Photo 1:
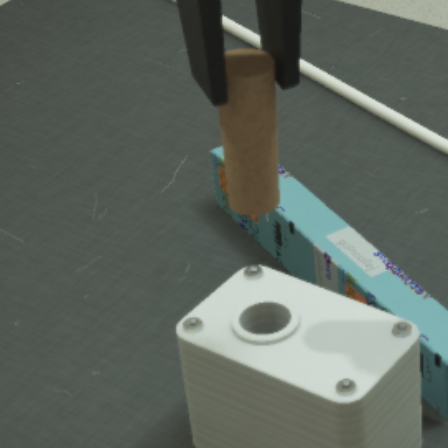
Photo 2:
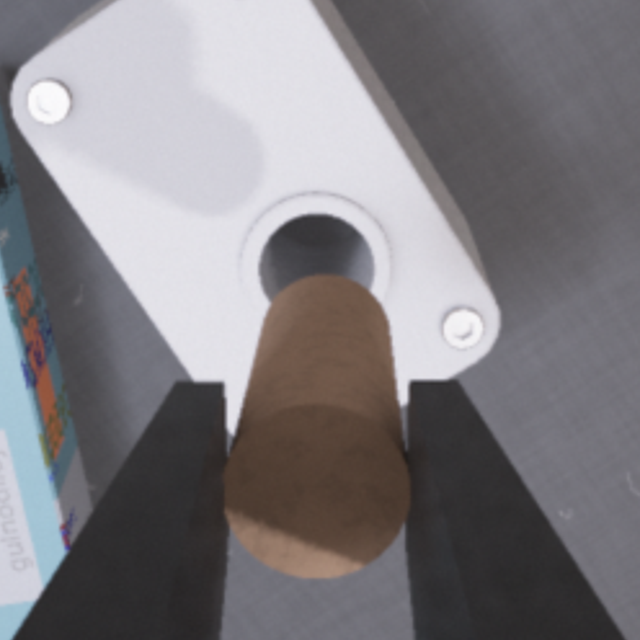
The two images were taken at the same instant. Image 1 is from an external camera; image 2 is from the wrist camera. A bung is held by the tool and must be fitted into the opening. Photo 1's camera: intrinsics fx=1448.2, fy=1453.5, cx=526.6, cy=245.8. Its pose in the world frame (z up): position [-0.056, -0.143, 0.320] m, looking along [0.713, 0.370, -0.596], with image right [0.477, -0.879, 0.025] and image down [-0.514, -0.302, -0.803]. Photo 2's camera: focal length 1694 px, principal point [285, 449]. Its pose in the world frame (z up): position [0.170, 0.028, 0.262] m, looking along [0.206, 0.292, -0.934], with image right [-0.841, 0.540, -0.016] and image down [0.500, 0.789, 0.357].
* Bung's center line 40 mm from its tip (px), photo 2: [316, 480]
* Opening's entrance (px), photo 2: [316, 270]
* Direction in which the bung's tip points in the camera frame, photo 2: [0.04, -0.36, 0.93]
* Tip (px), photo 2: [326, 338]
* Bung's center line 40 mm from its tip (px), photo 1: [244, 72]
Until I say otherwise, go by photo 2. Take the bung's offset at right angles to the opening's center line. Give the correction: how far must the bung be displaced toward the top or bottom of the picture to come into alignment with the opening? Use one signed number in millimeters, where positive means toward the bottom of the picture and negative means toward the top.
+4.6 mm
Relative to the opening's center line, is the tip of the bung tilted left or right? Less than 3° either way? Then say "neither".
neither
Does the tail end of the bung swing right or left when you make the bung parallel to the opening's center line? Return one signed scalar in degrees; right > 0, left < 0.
1.4
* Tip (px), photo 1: [254, 201]
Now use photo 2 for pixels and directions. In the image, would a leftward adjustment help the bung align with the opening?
Yes
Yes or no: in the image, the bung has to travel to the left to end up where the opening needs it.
Yes
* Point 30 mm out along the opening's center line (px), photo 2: [316, 338]
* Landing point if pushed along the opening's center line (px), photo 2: [323, 235]
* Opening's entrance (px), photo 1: [265, 318]
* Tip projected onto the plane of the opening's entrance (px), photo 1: [267, 328]
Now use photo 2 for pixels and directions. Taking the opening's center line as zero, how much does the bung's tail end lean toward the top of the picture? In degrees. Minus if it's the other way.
0.0
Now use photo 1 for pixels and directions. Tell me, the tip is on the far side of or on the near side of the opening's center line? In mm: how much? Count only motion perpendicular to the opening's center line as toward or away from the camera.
Near side, 4.6 mm
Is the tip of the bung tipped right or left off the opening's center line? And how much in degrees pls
Left, 1.4°
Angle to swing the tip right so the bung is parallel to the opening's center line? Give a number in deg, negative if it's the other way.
1.4
